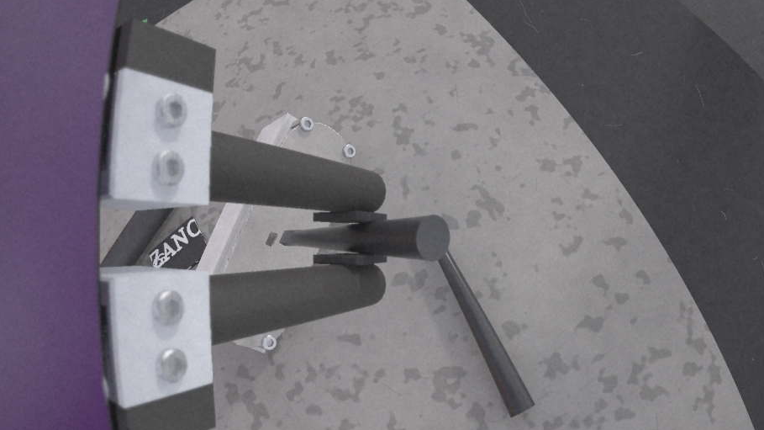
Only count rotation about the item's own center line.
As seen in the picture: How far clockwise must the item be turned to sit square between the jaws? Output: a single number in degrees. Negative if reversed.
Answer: -26

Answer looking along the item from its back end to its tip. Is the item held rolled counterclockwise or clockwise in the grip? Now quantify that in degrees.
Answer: clockwise, 26°

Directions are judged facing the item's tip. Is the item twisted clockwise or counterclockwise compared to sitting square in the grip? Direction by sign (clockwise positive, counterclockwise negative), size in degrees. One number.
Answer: -26

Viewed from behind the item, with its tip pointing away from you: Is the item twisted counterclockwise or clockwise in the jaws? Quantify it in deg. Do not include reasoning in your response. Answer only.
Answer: clockwise, 26°
